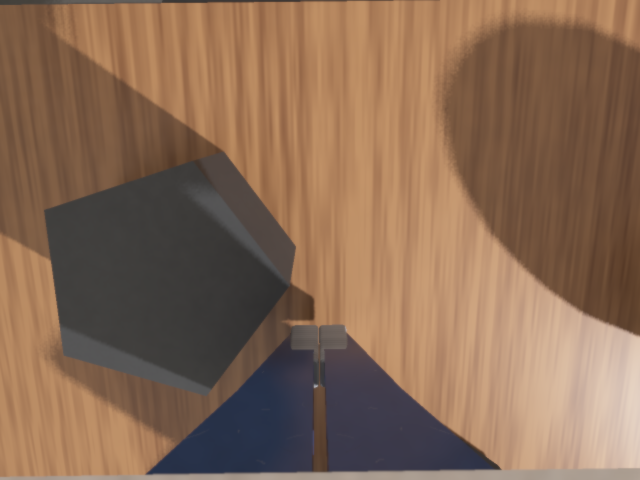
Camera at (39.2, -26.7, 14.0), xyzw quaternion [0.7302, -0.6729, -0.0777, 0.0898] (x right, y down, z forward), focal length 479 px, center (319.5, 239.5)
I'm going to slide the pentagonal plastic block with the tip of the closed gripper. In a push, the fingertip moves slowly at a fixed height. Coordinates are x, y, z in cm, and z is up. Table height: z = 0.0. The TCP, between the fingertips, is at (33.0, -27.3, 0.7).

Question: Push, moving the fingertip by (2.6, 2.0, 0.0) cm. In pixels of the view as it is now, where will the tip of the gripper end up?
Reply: (257, 248)

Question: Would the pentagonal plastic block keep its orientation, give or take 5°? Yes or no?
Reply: No

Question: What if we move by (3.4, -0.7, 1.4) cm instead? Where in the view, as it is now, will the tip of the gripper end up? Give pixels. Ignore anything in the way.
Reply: (358, 242)

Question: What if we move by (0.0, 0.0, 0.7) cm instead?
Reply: (318, 347)

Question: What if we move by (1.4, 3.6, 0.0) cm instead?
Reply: (198, 284)
